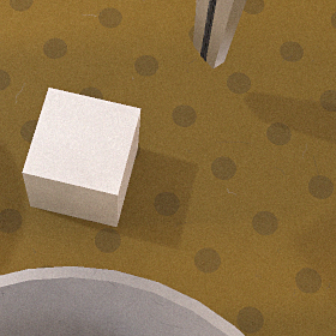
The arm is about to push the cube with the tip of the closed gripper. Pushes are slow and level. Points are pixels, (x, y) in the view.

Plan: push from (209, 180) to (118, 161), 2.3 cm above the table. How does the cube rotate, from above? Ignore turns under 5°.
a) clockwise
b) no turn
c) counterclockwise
b
